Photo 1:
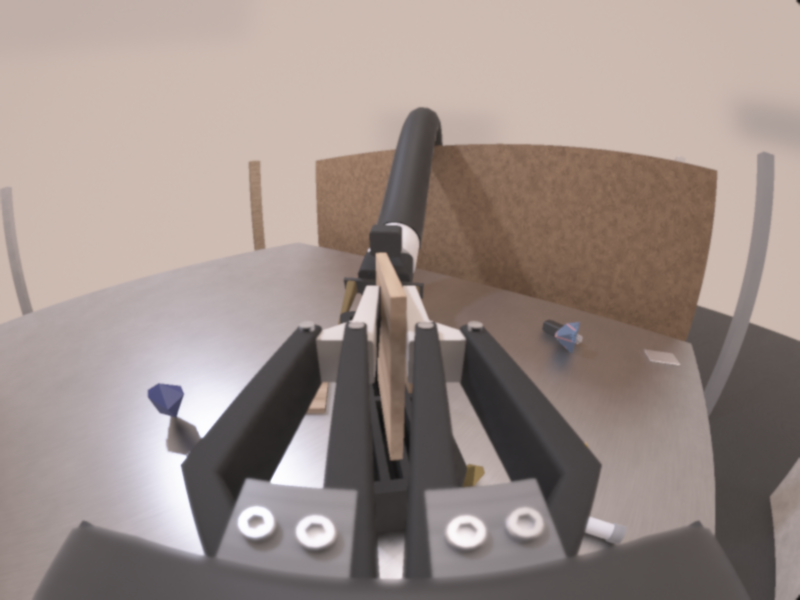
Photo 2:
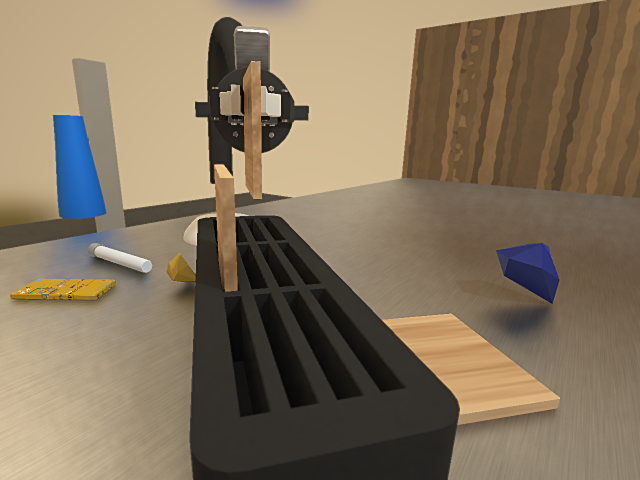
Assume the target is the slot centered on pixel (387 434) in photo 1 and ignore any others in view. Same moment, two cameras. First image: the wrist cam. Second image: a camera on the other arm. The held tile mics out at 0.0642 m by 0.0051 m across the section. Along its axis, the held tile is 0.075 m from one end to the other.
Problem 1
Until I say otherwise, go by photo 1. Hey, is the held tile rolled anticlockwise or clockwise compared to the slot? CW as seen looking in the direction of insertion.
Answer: Clockwise

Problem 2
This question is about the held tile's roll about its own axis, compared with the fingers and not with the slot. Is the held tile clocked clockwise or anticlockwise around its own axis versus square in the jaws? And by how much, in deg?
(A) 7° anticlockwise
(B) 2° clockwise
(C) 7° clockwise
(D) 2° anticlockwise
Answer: A

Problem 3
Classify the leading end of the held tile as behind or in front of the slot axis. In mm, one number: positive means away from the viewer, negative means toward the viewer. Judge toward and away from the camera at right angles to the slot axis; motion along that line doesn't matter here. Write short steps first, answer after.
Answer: Photo 1: bottom at (388, 413), slot at (387, 434)
Photo 2: bottom at (252, 191), slot at (254, 228)
Let g be the gap along the axis, d the offset away from photo 1's camera, and s the offset to the right in photo 1
s ≈ 0.6 mm
In photo 1 it looks 11.4 mm out along the axis: 0.7 g + 0.71 d = 11.4
In photo 2 it looks 24.9 mm out along the axis: 0.97 g - 0.24 d = 24.9
Solving: g = 23.8 mm, d = -7.4 mm
Answer: -7.4
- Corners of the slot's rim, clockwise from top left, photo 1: (375, 400), (385, 399), (403, 478), (390, 479)
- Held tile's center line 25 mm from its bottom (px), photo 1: (388, 373)
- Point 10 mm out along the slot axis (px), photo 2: (254, 213)
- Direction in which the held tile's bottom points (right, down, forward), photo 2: [-0.02, 0.96, 0.29]
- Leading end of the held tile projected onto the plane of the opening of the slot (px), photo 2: (253, 225)
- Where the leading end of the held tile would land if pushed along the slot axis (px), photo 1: (388, 444)
